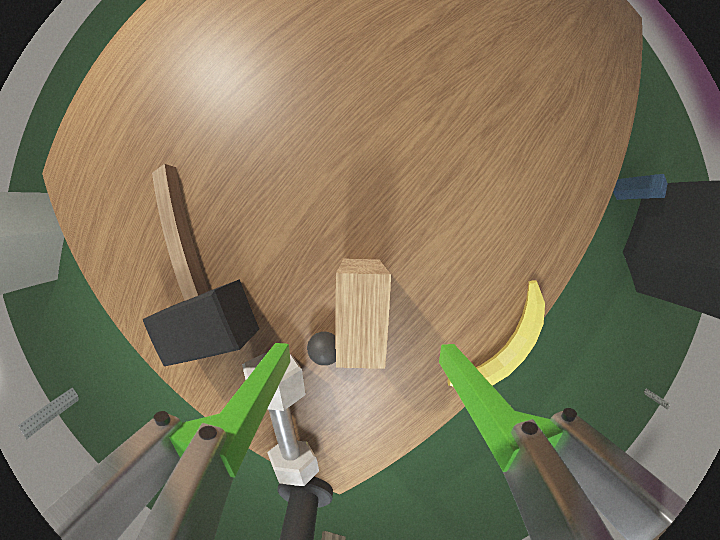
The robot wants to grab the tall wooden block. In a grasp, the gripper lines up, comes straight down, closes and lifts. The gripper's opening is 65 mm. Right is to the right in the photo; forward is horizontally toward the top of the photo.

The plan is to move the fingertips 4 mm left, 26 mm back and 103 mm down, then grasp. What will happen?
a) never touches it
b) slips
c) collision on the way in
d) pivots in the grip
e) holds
e

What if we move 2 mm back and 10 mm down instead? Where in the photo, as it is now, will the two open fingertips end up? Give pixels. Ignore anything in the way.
[295, 347] and [433, 348]

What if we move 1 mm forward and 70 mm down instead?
[315, 304] and [409, 305]
